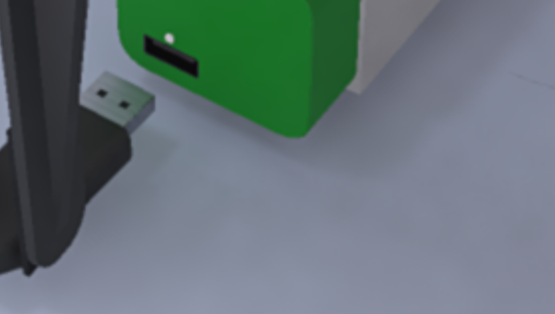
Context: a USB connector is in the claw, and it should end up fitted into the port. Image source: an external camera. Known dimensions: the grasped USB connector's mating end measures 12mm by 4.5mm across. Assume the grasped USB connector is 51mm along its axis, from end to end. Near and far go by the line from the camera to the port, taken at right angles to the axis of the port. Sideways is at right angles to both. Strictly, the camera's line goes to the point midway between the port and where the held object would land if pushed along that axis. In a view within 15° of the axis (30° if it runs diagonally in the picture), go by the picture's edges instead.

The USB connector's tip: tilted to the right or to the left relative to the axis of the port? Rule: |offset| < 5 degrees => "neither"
neither
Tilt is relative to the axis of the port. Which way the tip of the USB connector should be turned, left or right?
It should be turned to the left.
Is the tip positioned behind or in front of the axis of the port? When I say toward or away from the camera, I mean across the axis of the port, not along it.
Behind
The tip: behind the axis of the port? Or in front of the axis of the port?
Behind
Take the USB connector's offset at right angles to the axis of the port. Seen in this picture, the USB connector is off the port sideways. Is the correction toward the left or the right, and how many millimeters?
Toward the right, 1.3 mm
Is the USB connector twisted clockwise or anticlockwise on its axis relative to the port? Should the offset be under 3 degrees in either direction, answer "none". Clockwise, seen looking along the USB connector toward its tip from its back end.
none
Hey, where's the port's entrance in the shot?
(170, 56)
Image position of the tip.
(130, 89)
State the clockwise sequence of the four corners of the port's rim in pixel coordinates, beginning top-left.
(144, 35), (196, 60), (197, 77), (145, 51)
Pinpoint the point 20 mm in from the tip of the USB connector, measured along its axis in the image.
(68, 151)
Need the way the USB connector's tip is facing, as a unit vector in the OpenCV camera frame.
[0.55, -0.59, 0.59]
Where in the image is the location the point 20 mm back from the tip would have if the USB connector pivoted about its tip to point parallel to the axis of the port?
(70, 154)
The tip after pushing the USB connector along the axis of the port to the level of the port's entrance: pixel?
(158, 60)
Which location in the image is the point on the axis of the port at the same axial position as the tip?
(143, 86)
